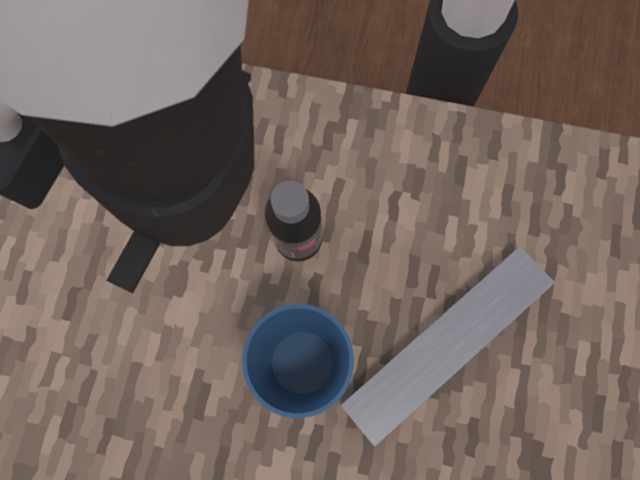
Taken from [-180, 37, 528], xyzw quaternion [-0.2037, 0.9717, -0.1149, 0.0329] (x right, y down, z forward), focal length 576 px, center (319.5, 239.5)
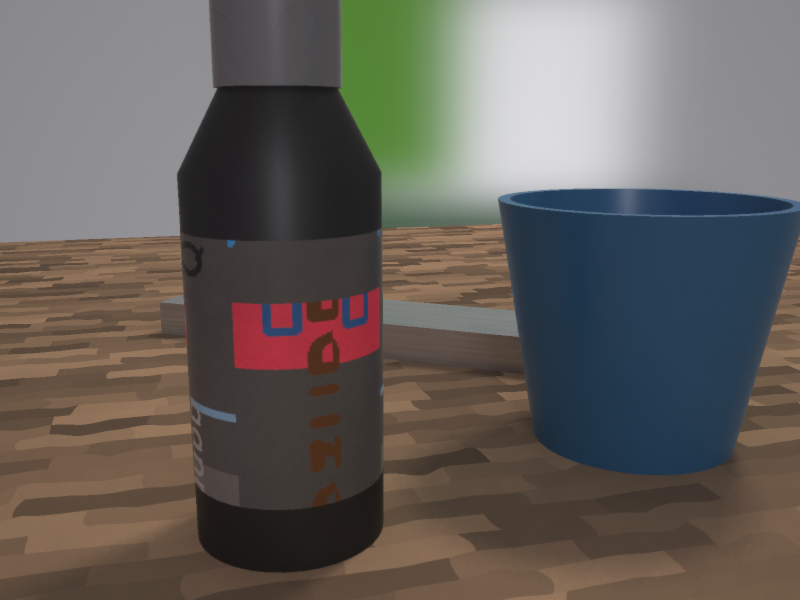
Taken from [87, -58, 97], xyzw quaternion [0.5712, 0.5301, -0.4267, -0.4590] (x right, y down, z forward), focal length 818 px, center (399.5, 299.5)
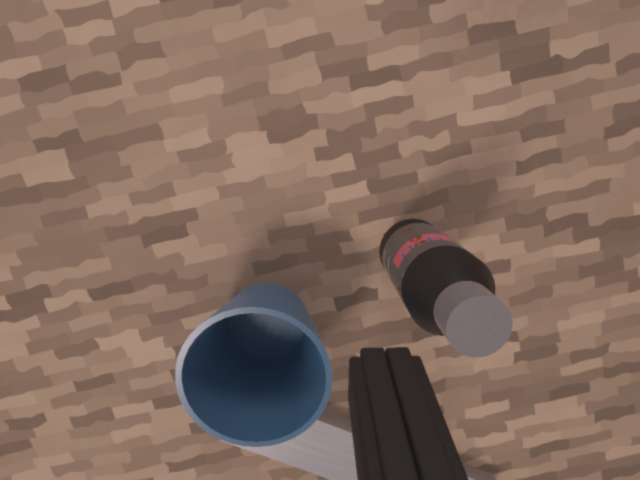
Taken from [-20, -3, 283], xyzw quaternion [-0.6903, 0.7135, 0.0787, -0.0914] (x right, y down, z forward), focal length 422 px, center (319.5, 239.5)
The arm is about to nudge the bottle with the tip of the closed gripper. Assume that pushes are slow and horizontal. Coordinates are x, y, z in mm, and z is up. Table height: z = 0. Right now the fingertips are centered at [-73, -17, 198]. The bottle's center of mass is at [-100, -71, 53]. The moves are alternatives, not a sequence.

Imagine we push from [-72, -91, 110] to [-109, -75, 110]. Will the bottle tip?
Yes.

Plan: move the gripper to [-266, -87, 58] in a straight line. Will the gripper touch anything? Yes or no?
No

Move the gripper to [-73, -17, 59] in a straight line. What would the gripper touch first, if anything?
Nothing

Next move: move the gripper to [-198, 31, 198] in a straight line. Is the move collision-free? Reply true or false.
true
